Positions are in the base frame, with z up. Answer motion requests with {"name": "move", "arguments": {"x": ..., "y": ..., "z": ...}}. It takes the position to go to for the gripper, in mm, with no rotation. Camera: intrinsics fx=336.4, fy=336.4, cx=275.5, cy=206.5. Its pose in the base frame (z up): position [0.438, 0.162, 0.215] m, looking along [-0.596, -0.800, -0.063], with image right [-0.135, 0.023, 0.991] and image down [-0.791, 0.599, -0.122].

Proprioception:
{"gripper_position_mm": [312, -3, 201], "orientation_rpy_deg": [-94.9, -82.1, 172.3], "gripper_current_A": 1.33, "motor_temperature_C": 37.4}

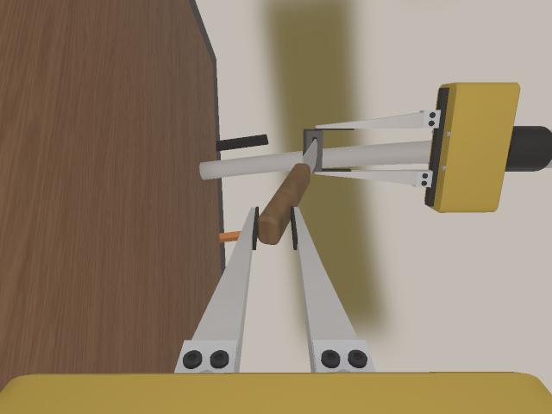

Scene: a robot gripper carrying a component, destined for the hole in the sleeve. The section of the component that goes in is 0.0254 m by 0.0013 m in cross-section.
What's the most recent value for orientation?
[-94.9, -82.1, 172.3]
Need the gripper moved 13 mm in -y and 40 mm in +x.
{"name": "move", "arguments": {"x": 352, "y": -16, "z": 201}}
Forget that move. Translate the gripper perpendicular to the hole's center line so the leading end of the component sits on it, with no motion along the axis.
{"name": "move", "arguments": {"x": 308, "y": -1, "z": 200}}
